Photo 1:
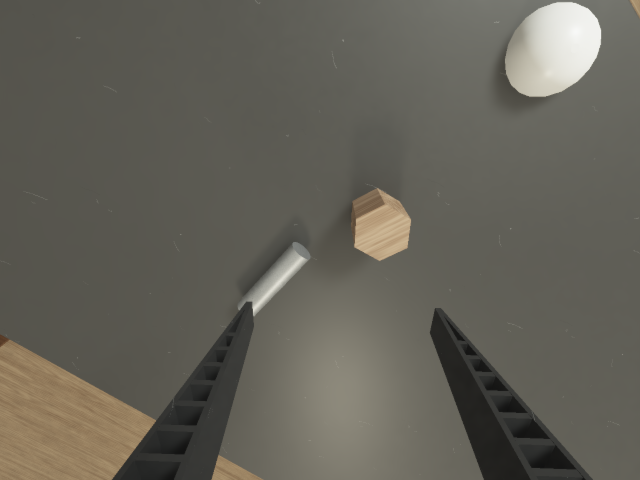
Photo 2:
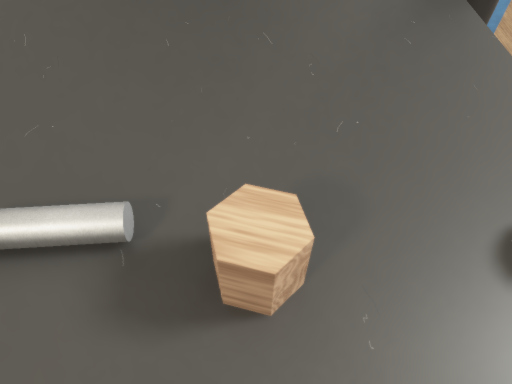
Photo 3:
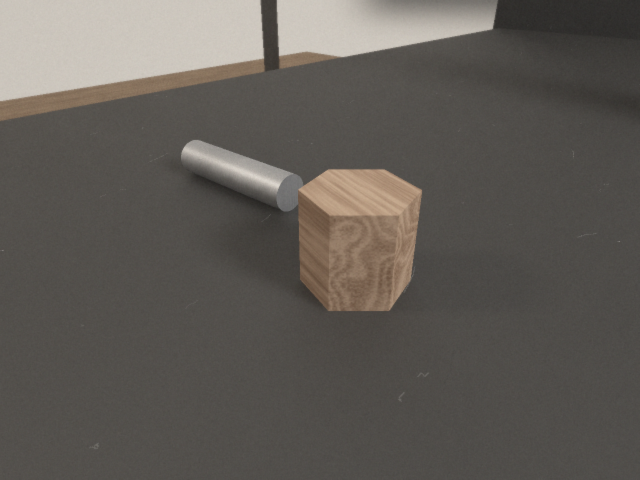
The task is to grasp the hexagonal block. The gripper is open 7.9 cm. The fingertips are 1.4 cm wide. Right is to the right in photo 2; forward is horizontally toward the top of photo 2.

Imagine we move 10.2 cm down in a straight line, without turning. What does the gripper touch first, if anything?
The hexagonal block
